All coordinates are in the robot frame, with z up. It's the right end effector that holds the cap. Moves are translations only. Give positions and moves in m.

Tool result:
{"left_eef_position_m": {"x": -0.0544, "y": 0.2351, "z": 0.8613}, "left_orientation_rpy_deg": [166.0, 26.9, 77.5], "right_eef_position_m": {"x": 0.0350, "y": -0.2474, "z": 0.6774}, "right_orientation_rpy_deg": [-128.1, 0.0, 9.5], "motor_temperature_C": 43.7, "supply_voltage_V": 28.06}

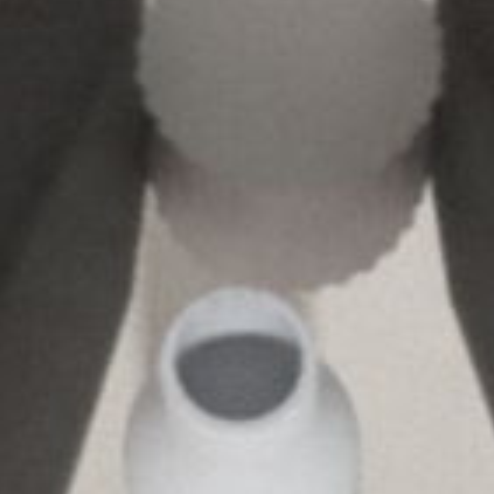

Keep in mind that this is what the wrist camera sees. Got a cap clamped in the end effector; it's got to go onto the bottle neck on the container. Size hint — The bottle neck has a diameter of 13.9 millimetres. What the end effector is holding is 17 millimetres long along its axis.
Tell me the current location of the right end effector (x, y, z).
{"x": 0.0350, "y": -0.2474, "z": 0.6774}
